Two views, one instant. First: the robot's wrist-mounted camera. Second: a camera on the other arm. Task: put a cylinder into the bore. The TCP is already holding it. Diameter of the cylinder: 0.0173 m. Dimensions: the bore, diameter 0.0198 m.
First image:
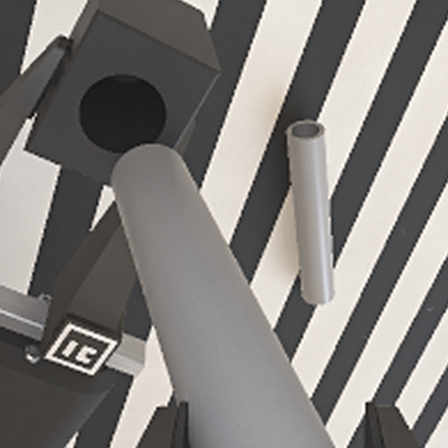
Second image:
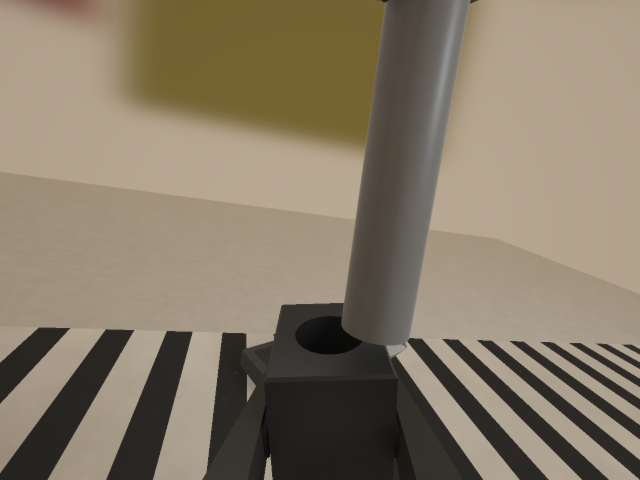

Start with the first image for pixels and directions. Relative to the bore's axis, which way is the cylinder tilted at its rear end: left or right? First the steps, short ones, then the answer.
Tip at x=149, y=178
50 mm back along its center line: x=203, y=309
If it were straight, that would be at x=152, y=318
The difference has a component of 51.3 px right
At about 6.02 px/mm, that's 51.3 / 6.02 = 8.5 mm
Its rear end leans asin(8.5 / 50) = 10° that way, so its tip points left
Answer: right
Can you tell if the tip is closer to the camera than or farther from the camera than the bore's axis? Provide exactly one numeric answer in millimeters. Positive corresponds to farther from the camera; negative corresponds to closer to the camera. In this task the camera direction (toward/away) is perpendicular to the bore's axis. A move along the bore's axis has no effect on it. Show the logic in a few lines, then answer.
The first image: tip at x=149, y=178, bore at x=122, y=114
The second image: tip at x=374, y=328, bore at x=329, y=333
Let g be the gap along the axis, d the offset away from the first image's camera, and s the offset to the right in the first image
s ≈ 6.2 mm
In the first image it looks 14.2 mm out along the axis: 0.39 g + 0.92 d - 0.04 s = 14.2
In the second image it looks 1.1 mm out along the axis: 0.85 g - 0.47 d + 0.25 s = 1.1
Solving: g = 6.6 mm, d = 12.9 mm
Answer: 12.9
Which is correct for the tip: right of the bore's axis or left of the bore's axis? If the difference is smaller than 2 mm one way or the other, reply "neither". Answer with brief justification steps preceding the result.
Tip at x=149, y=178, bore at x=122, y=114
Gap along the axis ≈ 6.6 mm
Pushed straight in, it lands at x=149, y=165
Its miss has a component of 27.2 px right
Scale that way ≈ 4.35 px/mm
Offset = 27.2 / 4.35 = 6.3 mm
Answer: right
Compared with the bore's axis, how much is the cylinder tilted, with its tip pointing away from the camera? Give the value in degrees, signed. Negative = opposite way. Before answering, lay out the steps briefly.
If it were straight, the cylinder would be seen about 28° from end-on
It's seen about 28° from end-on
Its rear end leans 28 - 28 = 0°
Answer: 0
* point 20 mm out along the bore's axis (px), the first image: x=120, y=152
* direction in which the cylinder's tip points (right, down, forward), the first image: [-0.30, -0.37, 0.88]
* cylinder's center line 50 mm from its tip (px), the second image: x=407, y=123
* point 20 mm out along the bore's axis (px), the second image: x=328, y=267
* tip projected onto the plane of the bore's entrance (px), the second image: x=374, y=350
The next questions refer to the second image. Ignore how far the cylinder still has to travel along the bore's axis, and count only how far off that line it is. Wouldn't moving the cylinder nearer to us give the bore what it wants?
No
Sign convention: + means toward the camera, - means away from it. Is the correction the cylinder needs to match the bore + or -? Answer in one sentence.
The correction is -.
